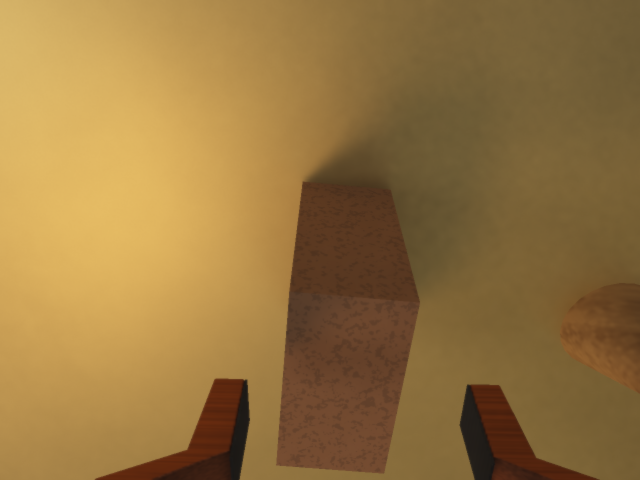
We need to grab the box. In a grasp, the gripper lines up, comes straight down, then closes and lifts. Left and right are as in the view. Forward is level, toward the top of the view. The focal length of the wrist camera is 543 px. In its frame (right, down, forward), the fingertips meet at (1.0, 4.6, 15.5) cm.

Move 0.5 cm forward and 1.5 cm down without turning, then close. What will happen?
The fingers miss it, and close on air.
